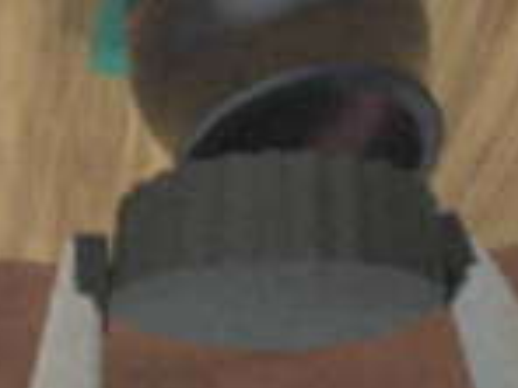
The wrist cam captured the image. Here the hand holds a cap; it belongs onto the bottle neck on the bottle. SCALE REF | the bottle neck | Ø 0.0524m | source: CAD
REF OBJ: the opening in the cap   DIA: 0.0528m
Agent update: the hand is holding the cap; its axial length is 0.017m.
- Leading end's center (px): (276, 220)
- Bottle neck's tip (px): (314, 173)
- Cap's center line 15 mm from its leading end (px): (275, 300)
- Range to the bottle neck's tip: 15.9 cm
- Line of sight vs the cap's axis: 68 deg
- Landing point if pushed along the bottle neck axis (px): (267, 177)
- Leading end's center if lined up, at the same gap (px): (325, 216)
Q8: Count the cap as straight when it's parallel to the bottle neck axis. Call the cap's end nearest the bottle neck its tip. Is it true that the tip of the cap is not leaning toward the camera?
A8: No
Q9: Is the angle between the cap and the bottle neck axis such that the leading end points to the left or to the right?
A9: Right
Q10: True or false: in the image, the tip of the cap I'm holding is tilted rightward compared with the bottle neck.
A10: True
